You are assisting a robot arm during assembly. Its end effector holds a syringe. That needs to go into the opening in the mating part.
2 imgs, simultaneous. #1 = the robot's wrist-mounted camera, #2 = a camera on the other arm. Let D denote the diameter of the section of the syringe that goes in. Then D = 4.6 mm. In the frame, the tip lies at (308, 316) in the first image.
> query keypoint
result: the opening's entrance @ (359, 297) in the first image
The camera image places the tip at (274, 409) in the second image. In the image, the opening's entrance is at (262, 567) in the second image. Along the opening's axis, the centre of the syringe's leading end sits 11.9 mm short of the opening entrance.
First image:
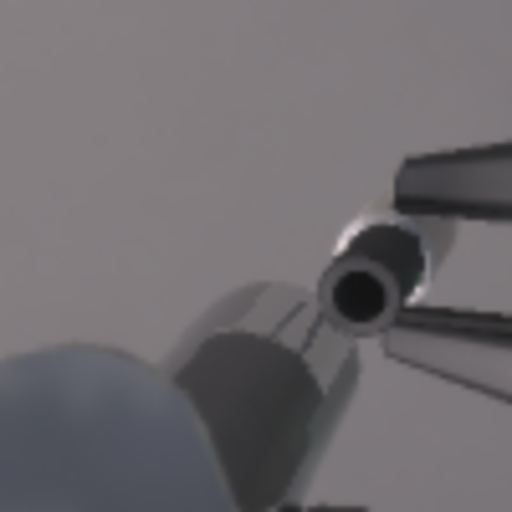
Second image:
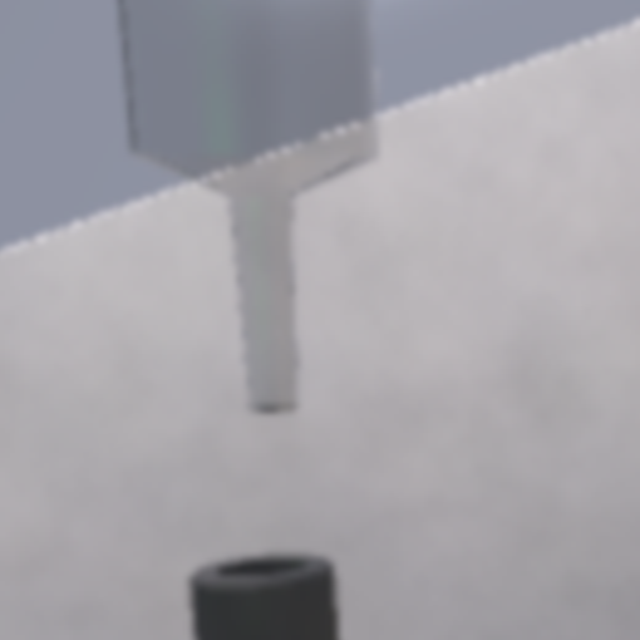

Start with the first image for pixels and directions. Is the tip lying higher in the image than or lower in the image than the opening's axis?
Higher

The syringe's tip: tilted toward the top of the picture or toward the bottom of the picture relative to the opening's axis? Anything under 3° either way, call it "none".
none

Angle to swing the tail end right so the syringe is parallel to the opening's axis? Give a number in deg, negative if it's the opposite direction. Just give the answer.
-3

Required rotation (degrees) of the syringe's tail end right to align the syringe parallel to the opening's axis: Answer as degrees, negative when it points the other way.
-3
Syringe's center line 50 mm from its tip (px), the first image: (198, 473)
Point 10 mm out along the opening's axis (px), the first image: (342, 320)
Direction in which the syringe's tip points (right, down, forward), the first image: [-0.03, -0.19, 0.98]
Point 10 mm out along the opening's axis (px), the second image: (251, 439)
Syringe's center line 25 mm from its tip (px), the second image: (252, 78)
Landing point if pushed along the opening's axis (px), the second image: (286, 557)
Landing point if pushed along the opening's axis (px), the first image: (330, 288)

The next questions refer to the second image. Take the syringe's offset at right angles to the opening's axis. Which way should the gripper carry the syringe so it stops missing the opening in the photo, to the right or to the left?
It should carry it to the left.

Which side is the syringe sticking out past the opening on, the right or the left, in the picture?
right
